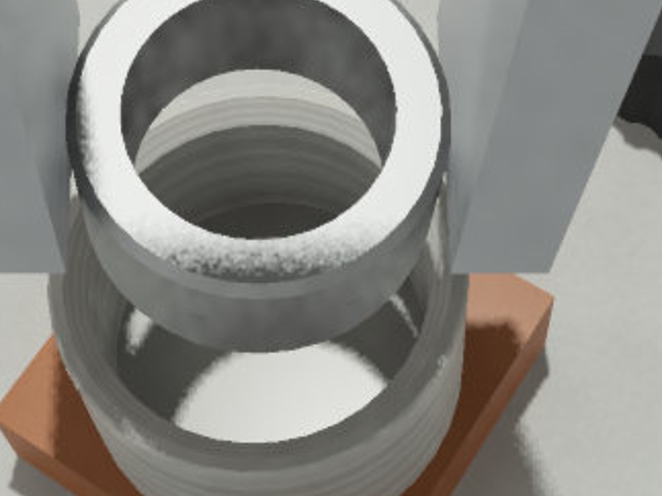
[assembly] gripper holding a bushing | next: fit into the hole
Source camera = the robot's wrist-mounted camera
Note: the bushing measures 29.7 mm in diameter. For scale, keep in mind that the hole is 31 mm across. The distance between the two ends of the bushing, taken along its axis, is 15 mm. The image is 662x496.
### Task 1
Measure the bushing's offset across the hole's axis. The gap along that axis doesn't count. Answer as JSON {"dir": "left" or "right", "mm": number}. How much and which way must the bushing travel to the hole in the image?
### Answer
{"dir": "left", "mm": 1.5}
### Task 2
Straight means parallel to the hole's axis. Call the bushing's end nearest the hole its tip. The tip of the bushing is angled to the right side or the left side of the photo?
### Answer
It is angled to the left side.
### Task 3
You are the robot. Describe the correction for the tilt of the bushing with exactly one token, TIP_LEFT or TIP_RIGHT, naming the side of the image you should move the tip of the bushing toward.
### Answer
TIP_RIGHT
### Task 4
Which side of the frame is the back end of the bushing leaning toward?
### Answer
Right
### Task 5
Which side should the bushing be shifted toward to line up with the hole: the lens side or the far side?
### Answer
the lens side
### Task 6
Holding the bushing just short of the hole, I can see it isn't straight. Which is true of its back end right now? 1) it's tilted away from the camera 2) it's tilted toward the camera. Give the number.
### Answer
2
